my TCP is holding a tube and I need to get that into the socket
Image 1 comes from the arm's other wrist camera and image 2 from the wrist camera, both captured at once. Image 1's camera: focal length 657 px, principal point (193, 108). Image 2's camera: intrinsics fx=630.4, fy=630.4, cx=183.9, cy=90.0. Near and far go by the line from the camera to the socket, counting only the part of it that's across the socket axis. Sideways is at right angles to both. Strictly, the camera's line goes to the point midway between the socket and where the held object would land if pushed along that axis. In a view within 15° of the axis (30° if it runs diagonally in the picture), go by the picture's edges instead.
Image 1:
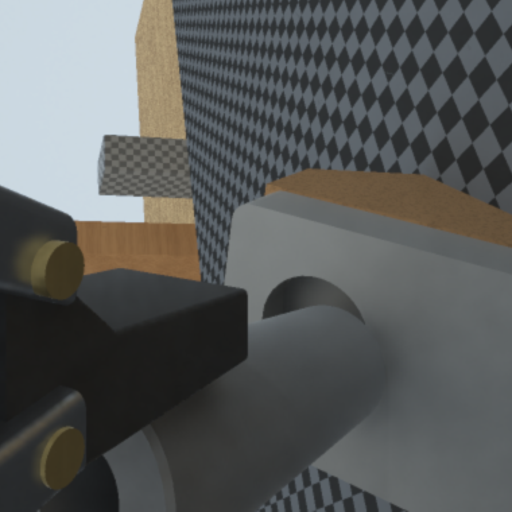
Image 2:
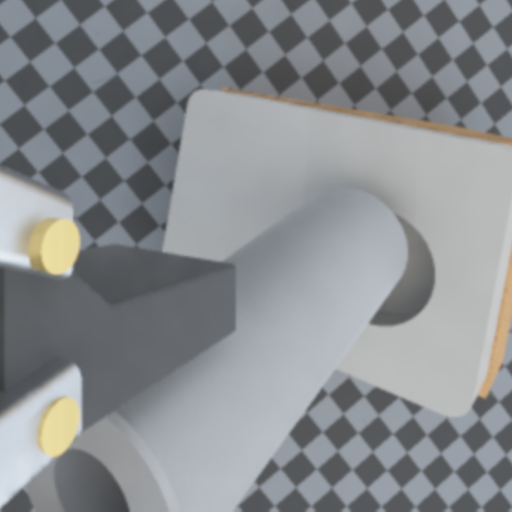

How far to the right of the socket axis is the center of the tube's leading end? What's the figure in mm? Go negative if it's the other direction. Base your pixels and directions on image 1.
7.3

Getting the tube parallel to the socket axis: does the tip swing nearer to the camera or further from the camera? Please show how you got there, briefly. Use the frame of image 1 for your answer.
If it were straight, the tube would be seen about 32° from end-on
It's seen about 22° from end-on
Its tail end leans 32 - 22 = 10° nearer to the camera, so its tip points further from the camera
=> nearer

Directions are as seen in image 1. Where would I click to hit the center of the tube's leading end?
(327, 365)

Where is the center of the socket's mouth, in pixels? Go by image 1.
(312, 331)

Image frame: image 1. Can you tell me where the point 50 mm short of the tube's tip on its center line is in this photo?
(224, 418)

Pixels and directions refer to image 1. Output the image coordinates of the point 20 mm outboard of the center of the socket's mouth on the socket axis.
(277, 364)

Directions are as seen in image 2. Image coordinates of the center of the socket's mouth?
(374, 266)

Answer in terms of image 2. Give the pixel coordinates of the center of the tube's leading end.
(349, 241)

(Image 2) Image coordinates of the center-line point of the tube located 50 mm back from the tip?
(243, 347)

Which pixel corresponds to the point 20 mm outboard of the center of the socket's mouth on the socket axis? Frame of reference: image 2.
(345, 283)

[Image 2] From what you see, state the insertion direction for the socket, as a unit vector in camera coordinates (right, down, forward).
[0.55, 0.06, 0.83]

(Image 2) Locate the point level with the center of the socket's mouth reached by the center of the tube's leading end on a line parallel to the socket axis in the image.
(354, 239)

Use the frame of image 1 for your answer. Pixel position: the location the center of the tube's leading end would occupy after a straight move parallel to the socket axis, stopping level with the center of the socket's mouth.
(333, 358)
